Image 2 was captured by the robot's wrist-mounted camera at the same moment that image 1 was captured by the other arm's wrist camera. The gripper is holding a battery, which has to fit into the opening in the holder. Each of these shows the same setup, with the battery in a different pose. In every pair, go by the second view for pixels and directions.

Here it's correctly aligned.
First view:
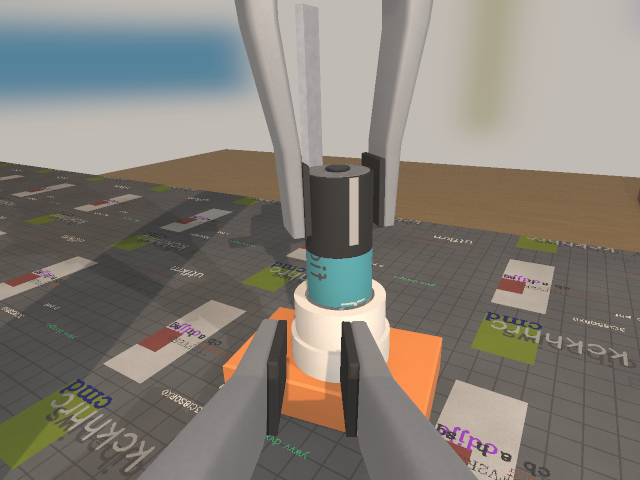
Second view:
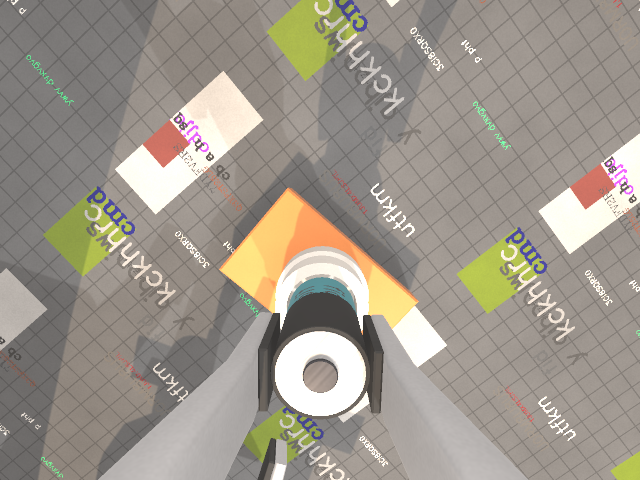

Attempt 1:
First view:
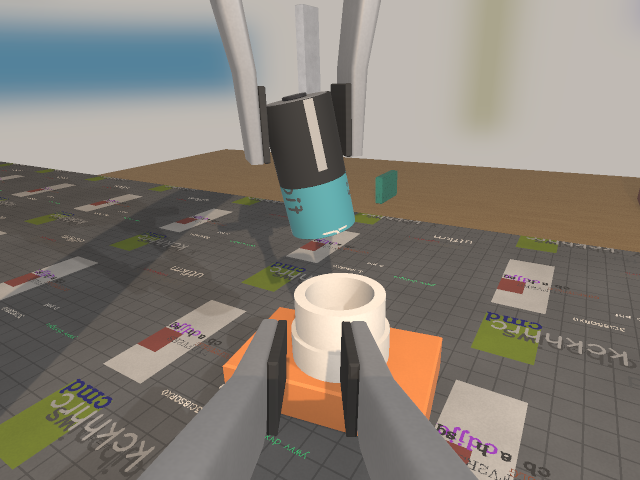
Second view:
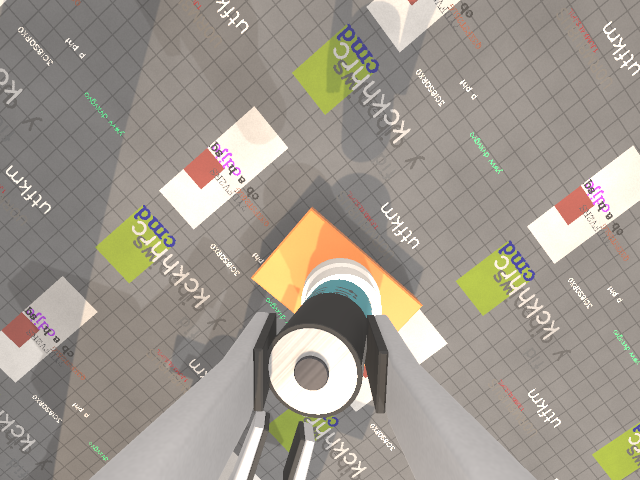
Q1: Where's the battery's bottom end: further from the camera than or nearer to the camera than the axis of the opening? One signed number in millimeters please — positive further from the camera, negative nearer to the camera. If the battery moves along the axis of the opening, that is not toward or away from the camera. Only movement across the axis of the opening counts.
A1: -10

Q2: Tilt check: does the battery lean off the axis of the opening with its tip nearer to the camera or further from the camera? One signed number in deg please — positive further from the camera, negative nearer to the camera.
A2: +3

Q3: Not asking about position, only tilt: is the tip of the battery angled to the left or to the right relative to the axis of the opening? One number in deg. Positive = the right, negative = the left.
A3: +10

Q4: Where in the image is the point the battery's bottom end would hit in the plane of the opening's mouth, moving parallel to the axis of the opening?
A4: (336, 292)

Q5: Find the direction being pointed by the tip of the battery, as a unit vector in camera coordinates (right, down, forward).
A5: [0.18, -0.13, 0.98]

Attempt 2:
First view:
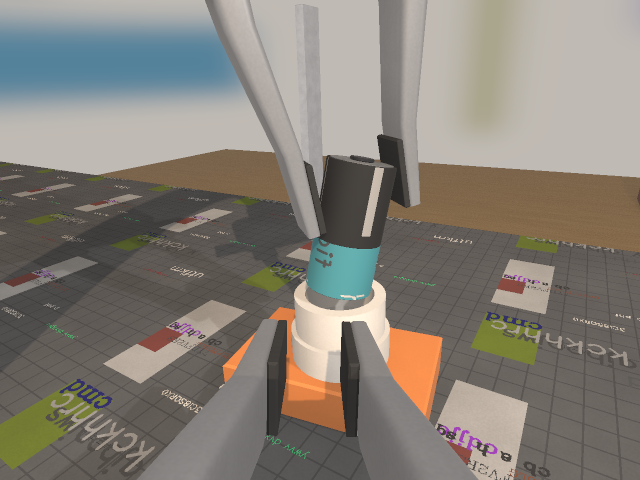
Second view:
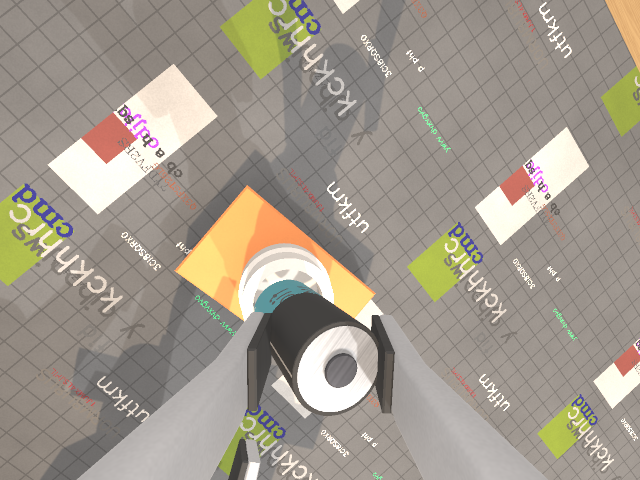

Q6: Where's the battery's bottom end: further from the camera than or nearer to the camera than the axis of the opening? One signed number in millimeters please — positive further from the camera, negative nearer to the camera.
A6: +2

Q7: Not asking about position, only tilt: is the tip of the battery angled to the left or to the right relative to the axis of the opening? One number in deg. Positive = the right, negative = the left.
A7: -12

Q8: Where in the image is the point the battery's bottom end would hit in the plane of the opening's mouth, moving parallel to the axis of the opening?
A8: (285, 308)

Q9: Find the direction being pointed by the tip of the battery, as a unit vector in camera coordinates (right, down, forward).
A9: [-0.39, -0.13, 0.91]

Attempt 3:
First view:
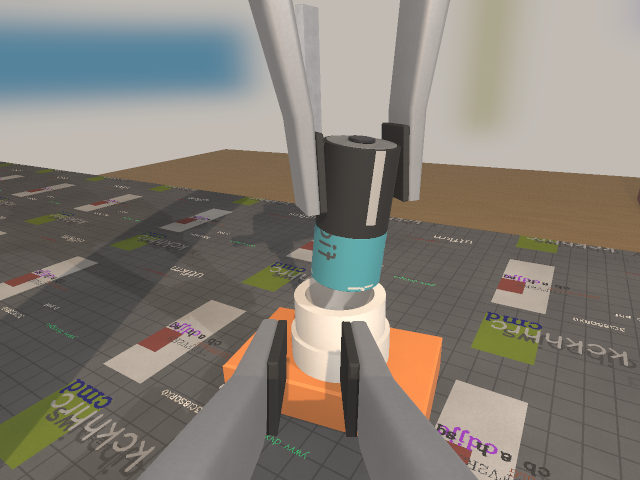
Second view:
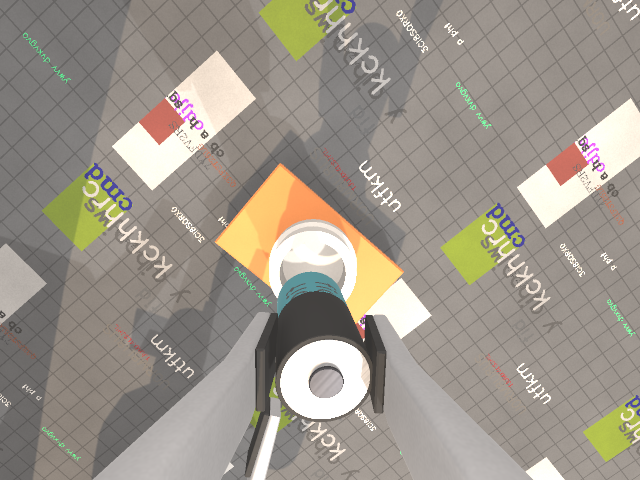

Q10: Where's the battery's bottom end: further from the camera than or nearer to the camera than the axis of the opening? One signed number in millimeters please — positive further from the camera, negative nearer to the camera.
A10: +8

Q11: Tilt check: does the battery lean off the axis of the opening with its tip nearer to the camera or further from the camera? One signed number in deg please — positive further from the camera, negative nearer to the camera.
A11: -4

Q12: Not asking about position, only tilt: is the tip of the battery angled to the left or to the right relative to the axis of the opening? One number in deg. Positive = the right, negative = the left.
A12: -6

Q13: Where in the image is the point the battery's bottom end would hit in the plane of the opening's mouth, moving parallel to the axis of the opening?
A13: (310, 293)

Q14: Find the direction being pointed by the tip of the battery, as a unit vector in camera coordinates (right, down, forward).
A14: [-0.13, -0.25, 0.96]

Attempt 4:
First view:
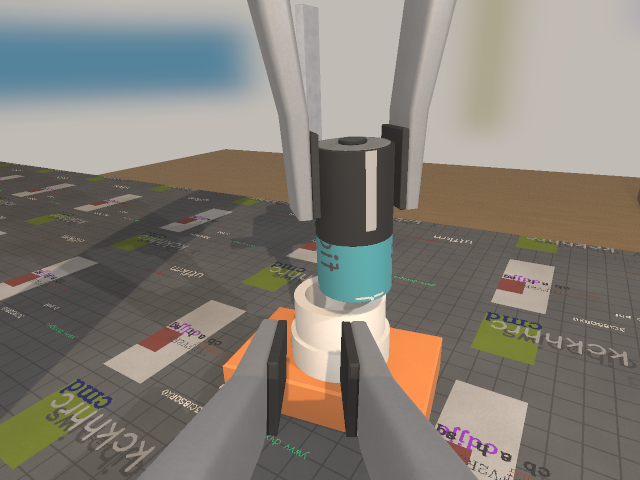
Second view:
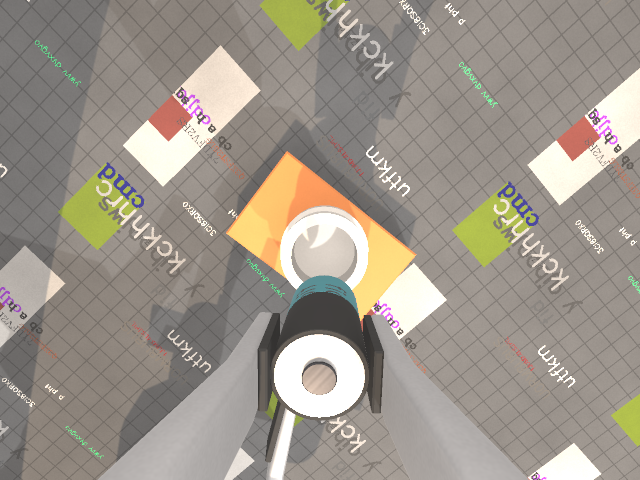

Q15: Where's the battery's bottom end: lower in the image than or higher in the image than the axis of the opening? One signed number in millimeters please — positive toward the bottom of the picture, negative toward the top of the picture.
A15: +18

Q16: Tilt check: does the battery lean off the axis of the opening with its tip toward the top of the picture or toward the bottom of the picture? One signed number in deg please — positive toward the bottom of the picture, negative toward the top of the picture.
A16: -2

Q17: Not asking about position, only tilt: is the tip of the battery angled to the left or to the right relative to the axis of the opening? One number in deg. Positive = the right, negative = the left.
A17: +1

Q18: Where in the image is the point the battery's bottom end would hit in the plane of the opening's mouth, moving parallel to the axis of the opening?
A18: (324, 297)

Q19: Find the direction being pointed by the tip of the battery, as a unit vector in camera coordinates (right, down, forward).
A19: [0.02, -0.19, 0.98]

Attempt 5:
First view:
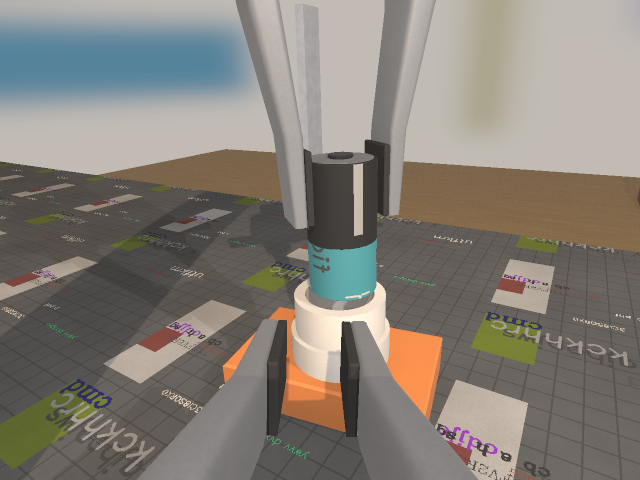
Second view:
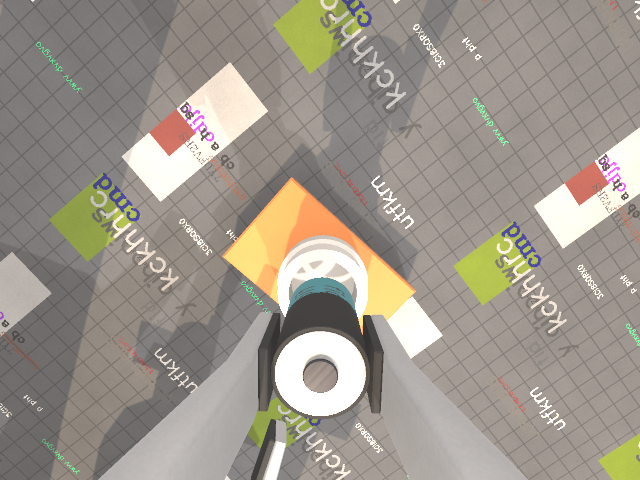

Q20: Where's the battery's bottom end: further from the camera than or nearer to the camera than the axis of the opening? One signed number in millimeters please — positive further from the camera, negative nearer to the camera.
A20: +4

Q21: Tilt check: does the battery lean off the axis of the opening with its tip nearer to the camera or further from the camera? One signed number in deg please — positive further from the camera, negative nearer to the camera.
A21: 0

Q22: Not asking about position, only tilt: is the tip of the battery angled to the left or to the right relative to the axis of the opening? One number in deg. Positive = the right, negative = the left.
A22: 0

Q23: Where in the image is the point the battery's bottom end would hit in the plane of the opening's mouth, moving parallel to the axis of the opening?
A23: (321, 304)

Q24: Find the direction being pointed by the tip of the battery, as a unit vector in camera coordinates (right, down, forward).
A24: [-0.01, -0.16, 0.99]
